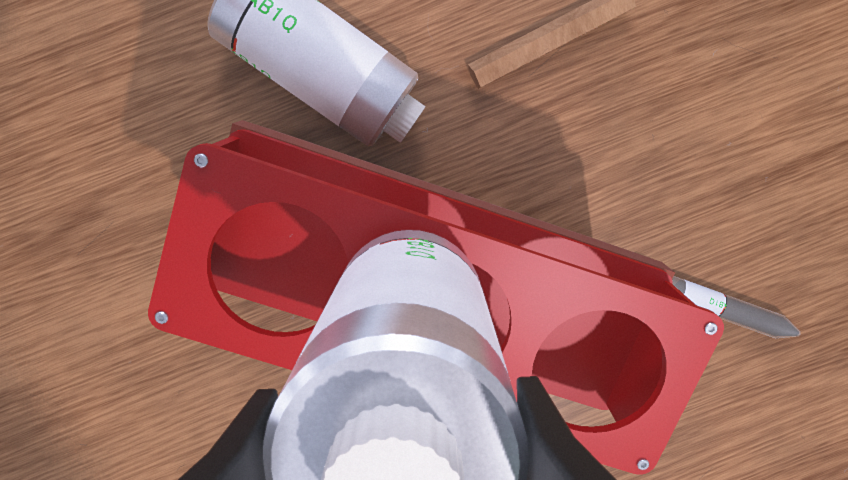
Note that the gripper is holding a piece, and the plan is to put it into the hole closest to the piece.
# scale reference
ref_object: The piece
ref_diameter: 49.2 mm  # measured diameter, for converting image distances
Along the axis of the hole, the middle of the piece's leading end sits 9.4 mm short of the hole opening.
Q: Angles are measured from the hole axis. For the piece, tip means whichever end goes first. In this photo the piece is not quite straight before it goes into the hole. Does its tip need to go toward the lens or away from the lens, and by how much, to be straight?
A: Toward the lens, 4°
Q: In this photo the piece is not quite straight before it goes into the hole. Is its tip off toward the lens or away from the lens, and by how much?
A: Away from the lens, 4°
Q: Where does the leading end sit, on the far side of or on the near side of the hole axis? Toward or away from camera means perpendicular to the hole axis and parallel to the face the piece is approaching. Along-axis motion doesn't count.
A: Near side
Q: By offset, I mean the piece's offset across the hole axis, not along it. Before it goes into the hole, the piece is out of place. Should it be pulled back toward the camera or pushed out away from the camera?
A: Pushed out
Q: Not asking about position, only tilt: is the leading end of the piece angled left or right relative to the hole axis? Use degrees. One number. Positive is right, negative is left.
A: 1
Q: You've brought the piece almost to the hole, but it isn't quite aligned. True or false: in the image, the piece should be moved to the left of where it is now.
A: False
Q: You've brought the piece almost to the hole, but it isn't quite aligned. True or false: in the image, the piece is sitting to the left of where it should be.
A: True
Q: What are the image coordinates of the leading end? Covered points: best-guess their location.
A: [410, 299]
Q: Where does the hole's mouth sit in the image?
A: [442, 323]
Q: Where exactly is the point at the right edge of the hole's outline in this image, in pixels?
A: [511, 320]
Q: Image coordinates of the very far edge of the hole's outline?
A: [444, 385]
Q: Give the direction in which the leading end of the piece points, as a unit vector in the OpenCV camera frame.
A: [0.01, -0.20, 0.98]
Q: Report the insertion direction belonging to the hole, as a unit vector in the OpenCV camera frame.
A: [-0.01, -0.27, 0.96]
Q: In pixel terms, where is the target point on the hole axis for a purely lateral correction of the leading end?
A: [443, 334]
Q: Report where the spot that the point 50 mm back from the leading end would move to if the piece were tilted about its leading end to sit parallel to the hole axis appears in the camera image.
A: [408, 364]
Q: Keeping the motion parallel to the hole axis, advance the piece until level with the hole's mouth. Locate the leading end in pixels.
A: [410, 289]
